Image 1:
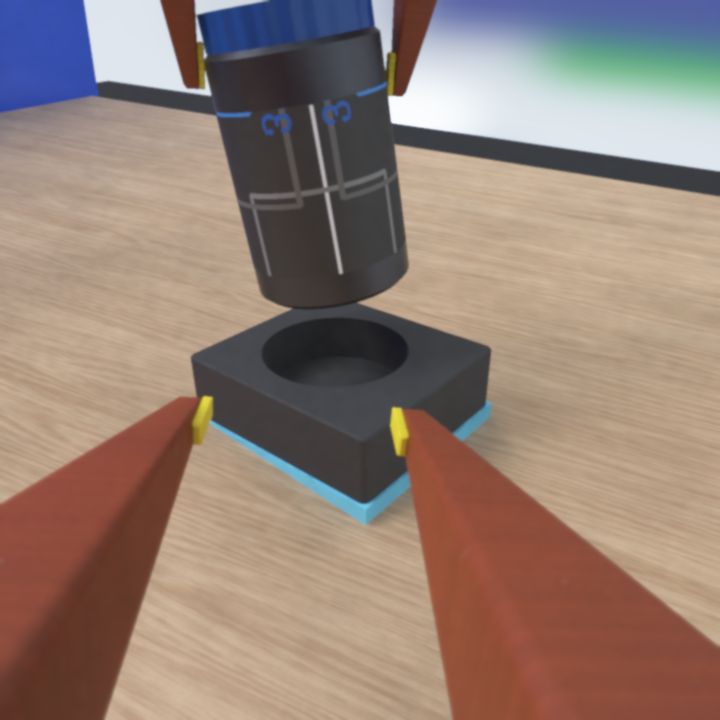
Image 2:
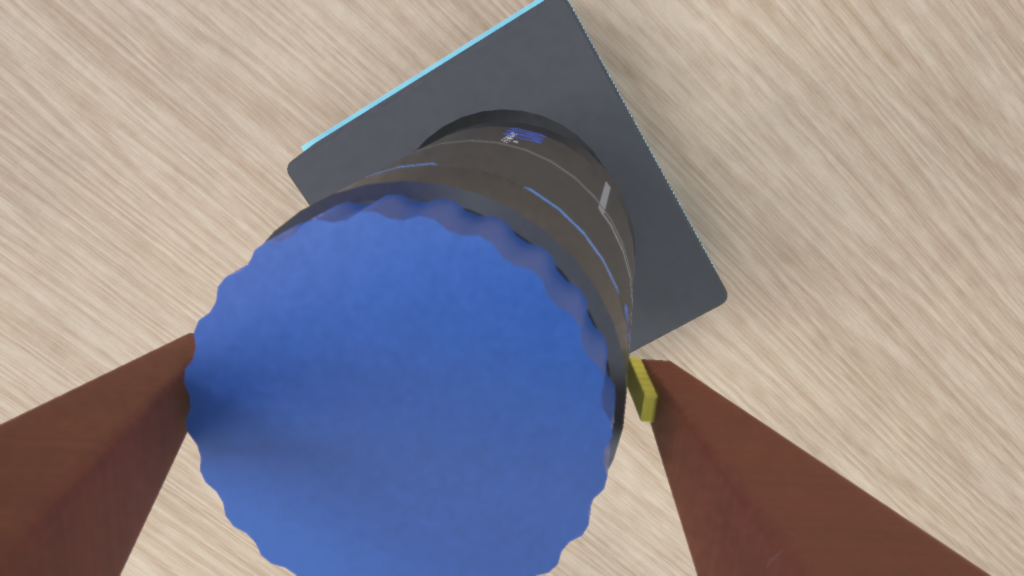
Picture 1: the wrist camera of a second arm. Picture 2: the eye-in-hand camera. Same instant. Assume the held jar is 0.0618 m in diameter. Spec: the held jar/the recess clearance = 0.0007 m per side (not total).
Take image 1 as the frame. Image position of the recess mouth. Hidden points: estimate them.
(335, 348)
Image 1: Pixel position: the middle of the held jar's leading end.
(334, 278)
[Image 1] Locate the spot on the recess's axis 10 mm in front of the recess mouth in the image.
(334, 327)
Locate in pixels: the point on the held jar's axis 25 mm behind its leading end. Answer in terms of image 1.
(323, 219)
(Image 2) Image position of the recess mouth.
(504, 224)
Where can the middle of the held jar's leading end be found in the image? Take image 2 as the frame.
(507, 249)
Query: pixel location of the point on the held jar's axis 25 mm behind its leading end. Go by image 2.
(489, 276)
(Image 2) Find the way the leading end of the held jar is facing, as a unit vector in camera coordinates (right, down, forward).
[0.15, -0.28, 0.95]
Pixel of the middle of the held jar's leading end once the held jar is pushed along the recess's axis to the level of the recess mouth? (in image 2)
(509, 217)
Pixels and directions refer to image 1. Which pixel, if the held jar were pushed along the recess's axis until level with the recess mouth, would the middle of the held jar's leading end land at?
(336, 346)
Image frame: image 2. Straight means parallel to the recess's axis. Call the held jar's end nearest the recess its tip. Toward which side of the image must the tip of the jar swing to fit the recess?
Left
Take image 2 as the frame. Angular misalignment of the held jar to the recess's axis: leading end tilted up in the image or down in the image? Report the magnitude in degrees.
3 deg down
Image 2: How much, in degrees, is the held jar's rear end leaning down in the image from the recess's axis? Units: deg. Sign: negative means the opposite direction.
-3
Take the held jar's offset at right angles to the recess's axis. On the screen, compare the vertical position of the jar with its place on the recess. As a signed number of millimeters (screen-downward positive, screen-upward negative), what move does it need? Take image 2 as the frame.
+2.1 mm
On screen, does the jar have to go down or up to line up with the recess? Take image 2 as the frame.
Down
